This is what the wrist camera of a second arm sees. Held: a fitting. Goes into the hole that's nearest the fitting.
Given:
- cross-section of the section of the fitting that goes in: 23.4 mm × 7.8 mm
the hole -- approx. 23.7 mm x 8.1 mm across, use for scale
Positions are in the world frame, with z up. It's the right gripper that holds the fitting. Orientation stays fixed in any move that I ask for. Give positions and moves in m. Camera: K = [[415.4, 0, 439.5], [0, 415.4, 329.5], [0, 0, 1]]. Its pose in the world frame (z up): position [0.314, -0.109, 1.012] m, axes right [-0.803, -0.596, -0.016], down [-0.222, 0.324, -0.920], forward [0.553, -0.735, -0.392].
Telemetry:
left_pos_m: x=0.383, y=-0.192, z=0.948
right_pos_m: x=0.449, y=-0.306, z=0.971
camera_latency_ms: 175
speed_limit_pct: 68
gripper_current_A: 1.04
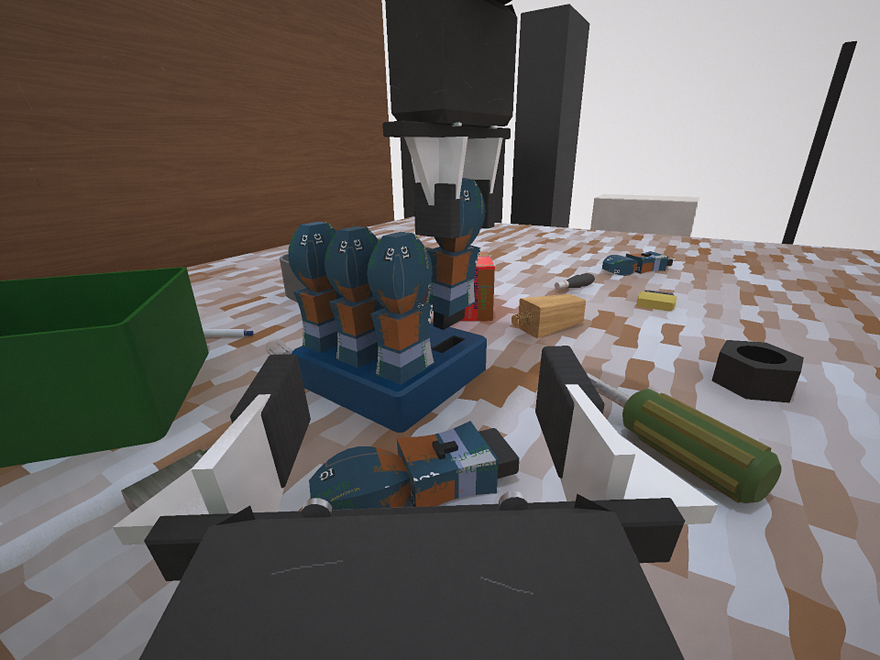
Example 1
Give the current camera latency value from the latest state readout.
175 ms
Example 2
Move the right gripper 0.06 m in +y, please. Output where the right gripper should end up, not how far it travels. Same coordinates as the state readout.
x=0.449, y=-0.246, z=0.971
